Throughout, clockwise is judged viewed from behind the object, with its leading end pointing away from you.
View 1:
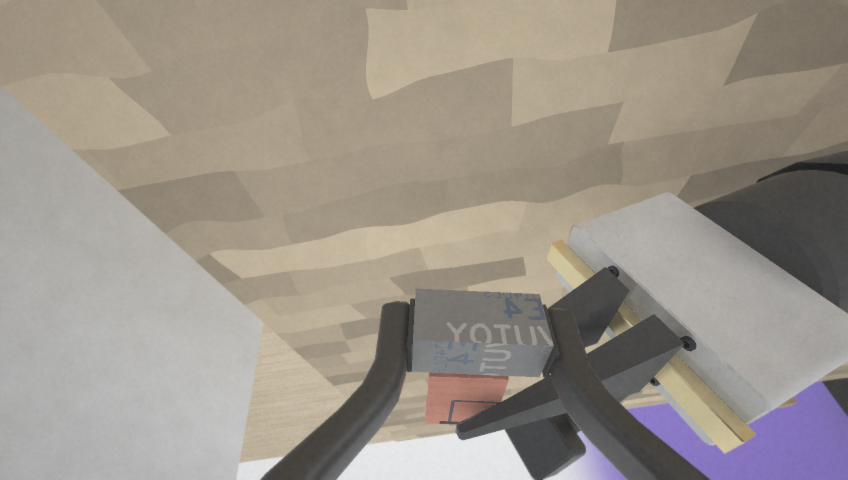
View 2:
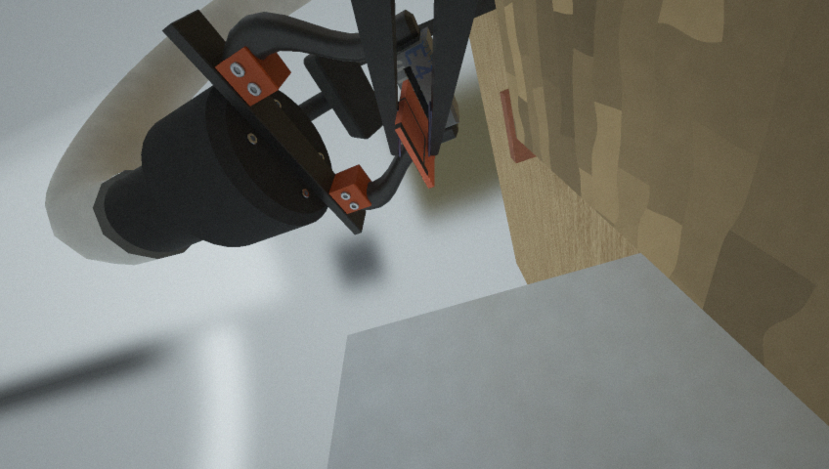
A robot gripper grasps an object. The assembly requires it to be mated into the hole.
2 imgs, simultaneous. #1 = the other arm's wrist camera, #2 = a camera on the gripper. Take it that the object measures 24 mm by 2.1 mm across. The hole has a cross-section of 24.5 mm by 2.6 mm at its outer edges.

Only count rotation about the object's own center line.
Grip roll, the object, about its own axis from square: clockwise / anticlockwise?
anticlockwise
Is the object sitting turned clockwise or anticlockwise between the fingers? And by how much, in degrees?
anticlockwise, 26°
